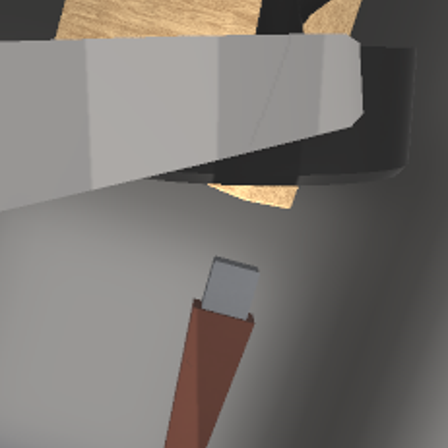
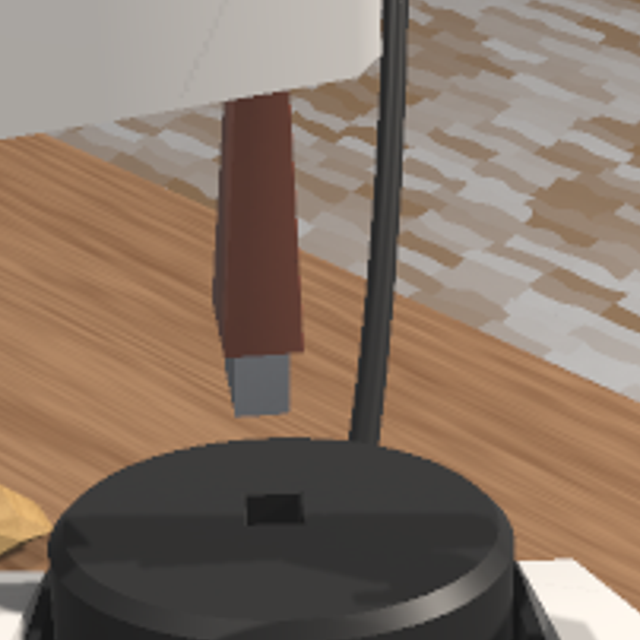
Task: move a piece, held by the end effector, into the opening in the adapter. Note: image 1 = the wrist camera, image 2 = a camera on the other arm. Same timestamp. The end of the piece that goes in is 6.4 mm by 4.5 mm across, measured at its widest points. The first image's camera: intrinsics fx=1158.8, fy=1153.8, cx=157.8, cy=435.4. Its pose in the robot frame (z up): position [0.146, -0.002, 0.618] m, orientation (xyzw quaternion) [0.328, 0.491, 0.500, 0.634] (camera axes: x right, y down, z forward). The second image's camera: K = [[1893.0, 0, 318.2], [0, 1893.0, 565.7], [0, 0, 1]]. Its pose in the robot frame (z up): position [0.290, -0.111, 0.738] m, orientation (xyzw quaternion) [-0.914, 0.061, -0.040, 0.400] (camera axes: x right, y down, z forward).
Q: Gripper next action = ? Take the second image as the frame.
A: Tilt the piece's tail end 14 deg further from the camera, pivoting on its leading end. Twist it 6 deg clockwise, as seen from its tail end. Shift the piece 1 mm to the right and 5 mm further from the camera. Then slide it straight in.
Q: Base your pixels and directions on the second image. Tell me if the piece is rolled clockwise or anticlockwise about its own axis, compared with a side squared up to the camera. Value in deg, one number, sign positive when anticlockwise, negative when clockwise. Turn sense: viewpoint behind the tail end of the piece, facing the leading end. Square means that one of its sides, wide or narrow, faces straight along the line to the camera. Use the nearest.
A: 8
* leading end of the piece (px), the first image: (237, 264)
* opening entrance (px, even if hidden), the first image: (274, 170)
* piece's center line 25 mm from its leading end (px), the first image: (189, 430)
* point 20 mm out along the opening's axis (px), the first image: (268, 314)
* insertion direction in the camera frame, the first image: [0.01, -0.95, -0.32]
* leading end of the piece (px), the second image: (257, 394)
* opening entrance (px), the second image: (273, 507)
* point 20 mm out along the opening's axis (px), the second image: (268, 290)
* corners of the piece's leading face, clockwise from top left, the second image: (225, 374), (278, 370), (289, 414), (235, 418)
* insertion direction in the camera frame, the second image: [0.01, 0.90, 0.44]
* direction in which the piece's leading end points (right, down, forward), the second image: [-0.02, 0.76, 0.65]
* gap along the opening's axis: 13 mm
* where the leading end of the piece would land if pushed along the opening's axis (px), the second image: (260, 531)
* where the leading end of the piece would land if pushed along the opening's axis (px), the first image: (239, 171)
